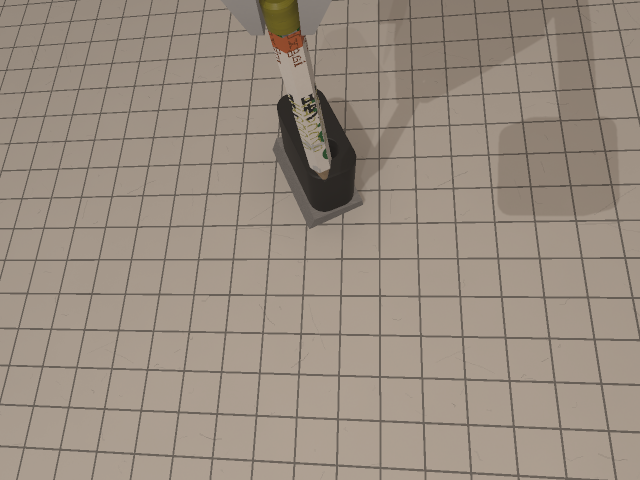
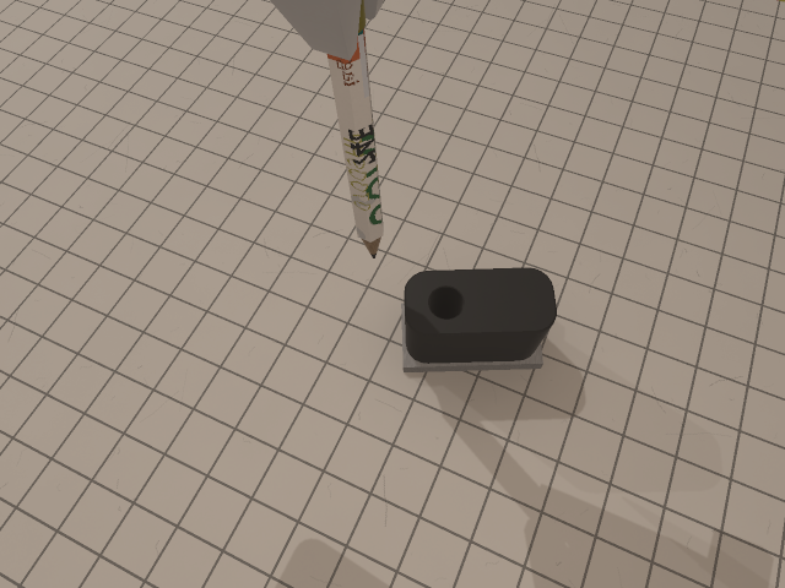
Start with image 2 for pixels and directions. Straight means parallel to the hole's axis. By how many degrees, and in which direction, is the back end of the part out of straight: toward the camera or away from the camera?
6°, away from the camera
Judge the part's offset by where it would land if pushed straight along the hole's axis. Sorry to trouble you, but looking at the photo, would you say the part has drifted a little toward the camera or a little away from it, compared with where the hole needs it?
away
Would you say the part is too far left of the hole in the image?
Yes
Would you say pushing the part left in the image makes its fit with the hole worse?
Yes
